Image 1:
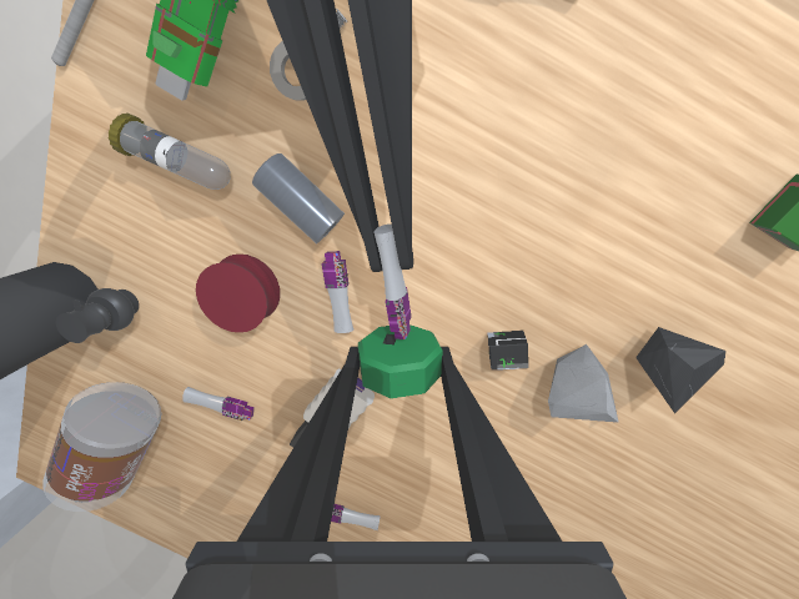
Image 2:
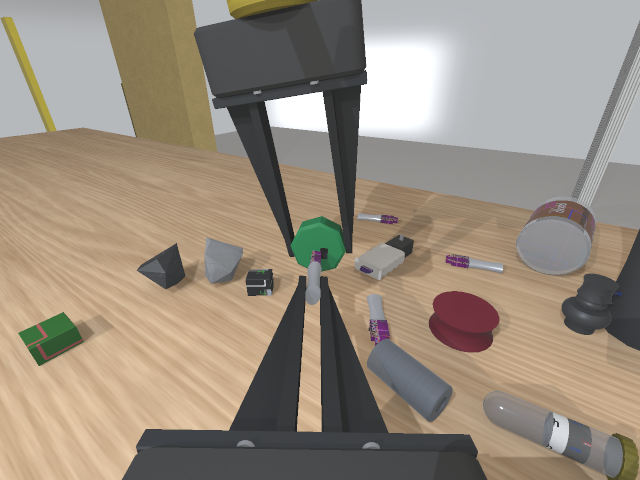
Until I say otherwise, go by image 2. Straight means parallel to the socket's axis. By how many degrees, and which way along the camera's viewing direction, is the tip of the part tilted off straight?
3° away from the camera
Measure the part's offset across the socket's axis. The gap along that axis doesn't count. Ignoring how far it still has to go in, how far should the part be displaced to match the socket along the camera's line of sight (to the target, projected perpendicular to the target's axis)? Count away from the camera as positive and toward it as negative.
-3 mm
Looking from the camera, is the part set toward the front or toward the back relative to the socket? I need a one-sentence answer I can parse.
It is set toward the back.
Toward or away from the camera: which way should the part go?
Toward the camera
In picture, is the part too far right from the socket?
No
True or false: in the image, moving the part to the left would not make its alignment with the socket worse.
False
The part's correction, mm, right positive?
6 mm
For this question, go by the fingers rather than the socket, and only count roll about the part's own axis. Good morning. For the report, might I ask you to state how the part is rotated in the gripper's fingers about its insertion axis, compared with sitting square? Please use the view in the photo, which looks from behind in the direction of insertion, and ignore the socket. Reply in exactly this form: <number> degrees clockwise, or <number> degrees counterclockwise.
9 degrees clockwise
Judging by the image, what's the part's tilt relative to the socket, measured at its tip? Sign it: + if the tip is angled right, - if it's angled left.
-6°
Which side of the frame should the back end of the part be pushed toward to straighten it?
Left
